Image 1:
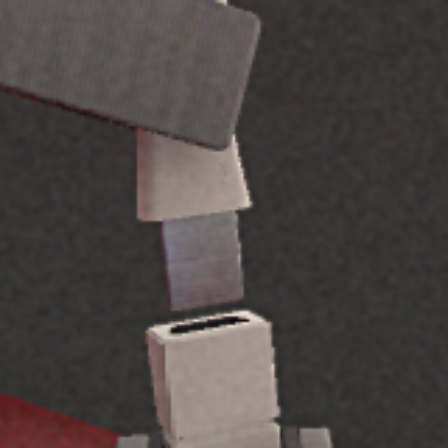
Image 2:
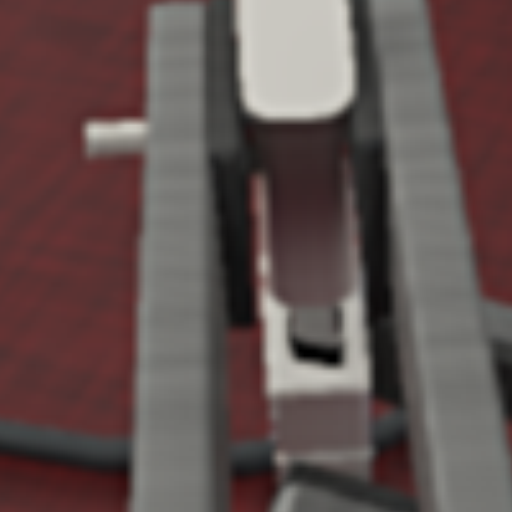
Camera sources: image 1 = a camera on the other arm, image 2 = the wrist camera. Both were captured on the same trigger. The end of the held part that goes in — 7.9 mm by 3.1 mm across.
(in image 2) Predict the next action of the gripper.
It's lined up and straight, so push it straight in.
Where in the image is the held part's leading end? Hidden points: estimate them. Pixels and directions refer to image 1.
[204, 302]
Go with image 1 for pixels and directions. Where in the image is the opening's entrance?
[206, 324]
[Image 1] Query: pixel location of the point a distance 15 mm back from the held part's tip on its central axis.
[187, 152]
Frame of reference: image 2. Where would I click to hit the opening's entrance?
[314, 313]
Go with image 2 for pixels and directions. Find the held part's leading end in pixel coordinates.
[313, 298]
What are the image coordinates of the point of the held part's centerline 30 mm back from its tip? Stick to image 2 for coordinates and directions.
[295, 43]
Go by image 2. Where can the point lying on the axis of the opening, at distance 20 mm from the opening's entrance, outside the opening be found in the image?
[303, 160]
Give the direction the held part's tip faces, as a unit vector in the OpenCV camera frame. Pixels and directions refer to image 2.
[0.01, 0.57, 0.82]
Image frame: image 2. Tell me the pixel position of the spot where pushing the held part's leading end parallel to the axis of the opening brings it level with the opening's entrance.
[314, 313]
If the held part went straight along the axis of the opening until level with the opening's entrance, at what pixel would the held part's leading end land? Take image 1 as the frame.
[206, 324]
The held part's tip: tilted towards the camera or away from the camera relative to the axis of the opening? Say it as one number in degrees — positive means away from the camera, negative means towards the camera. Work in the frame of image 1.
0
